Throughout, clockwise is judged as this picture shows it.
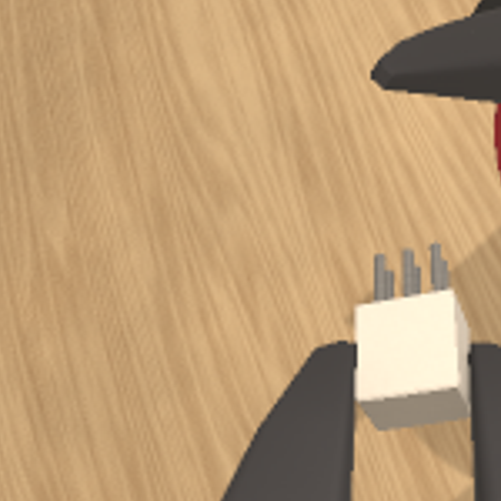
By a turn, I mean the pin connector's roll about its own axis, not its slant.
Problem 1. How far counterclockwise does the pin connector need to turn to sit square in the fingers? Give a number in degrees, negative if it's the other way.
-16

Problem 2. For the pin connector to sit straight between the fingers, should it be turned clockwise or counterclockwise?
Clockwise
